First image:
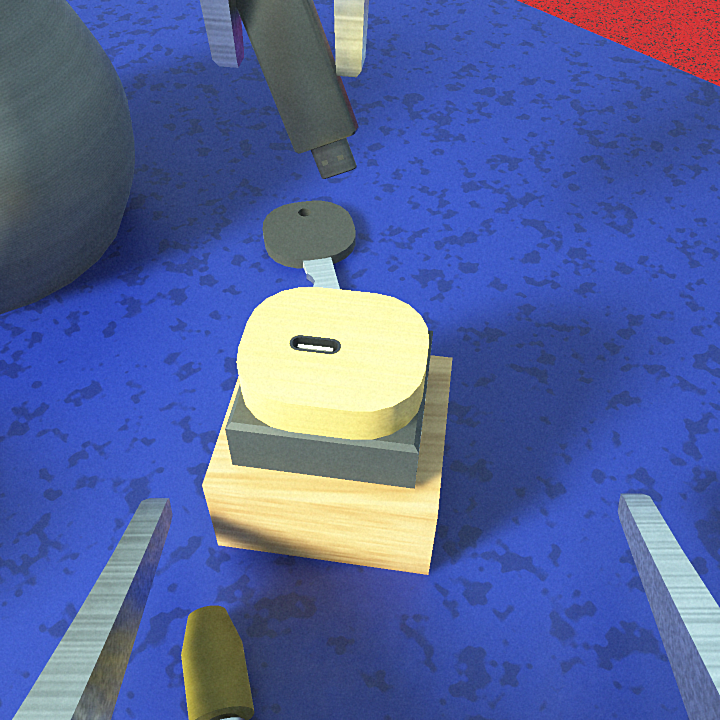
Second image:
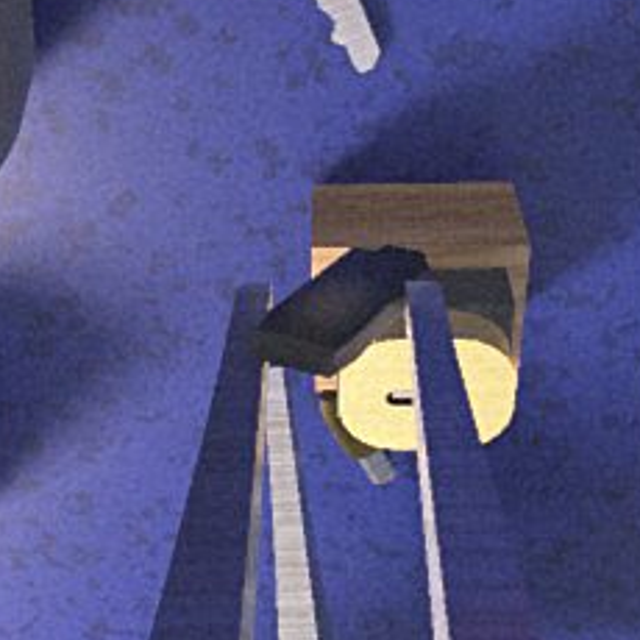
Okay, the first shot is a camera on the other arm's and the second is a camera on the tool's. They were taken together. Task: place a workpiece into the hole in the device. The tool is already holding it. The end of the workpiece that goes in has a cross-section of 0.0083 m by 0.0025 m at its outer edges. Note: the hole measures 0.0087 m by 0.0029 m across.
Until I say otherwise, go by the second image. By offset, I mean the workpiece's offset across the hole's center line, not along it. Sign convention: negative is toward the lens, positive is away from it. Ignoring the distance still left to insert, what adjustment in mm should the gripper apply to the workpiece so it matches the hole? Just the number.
42.8

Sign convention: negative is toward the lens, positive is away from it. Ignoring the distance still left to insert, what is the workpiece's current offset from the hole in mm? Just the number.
-42.8

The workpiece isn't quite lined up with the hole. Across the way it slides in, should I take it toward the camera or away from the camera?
away

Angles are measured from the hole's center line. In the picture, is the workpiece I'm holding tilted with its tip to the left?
No

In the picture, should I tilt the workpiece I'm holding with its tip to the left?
Yes

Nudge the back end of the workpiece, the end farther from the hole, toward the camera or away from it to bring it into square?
Away from it

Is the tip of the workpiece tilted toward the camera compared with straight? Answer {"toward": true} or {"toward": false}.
{"toward": false}

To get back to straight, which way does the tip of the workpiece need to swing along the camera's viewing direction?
Toward the camera
